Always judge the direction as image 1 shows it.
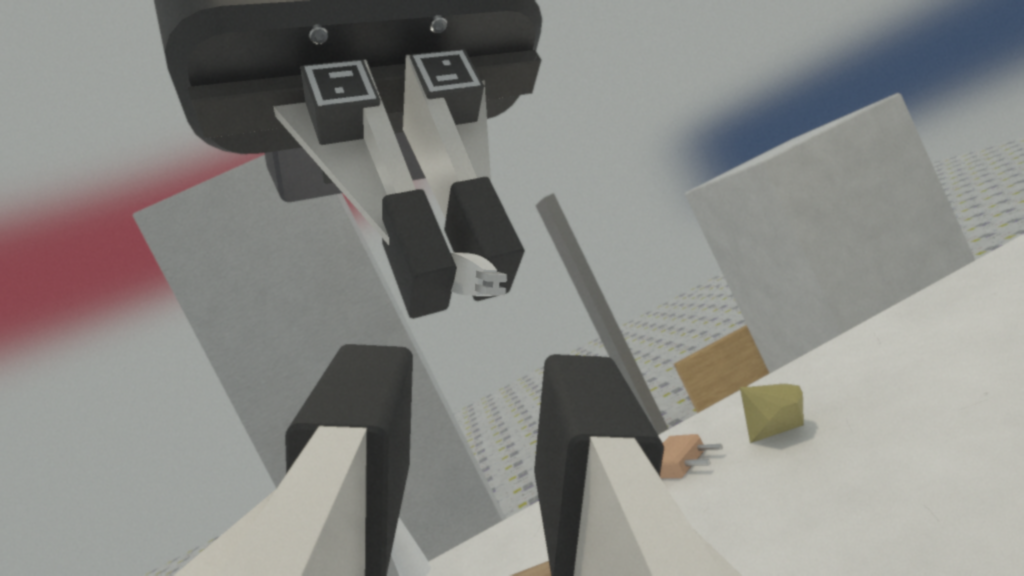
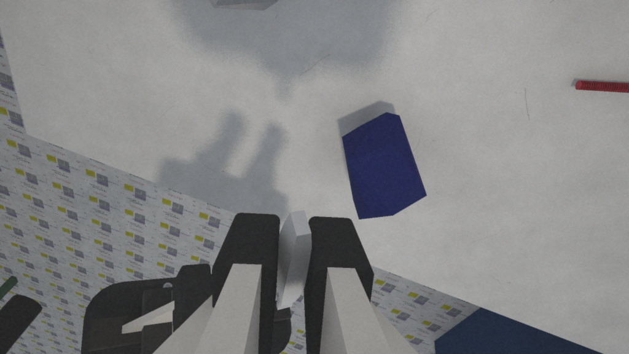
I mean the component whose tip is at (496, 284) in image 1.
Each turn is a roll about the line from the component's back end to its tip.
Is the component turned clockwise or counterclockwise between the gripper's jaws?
clockwise
